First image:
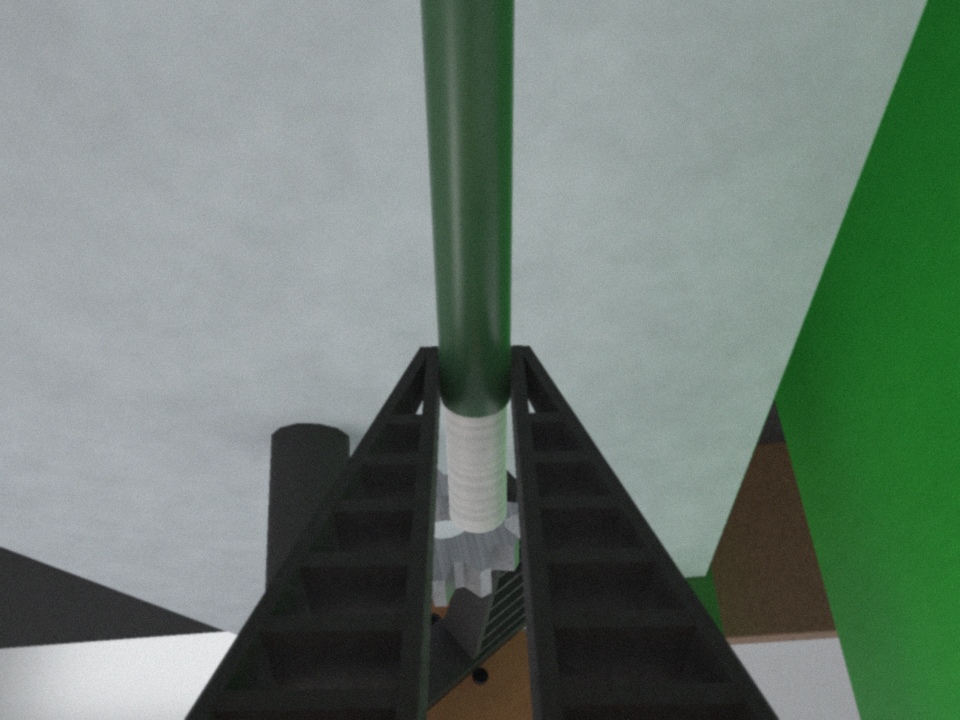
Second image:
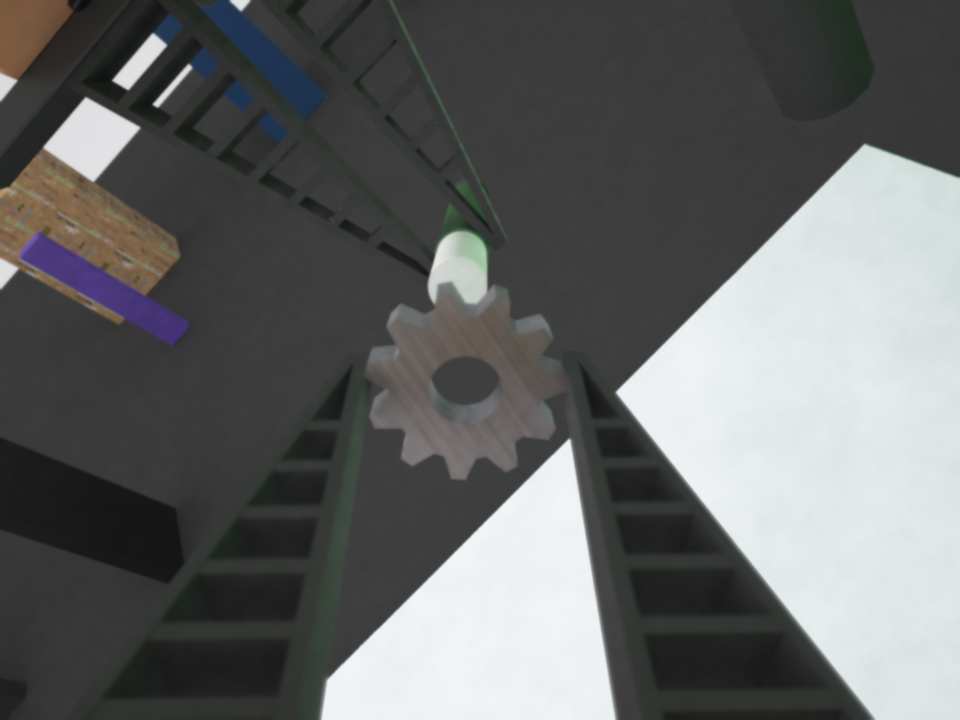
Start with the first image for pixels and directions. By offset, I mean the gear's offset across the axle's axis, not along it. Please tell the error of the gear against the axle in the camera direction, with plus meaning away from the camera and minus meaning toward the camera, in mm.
+10.6 mm
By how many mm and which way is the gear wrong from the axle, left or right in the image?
6.8 mm left
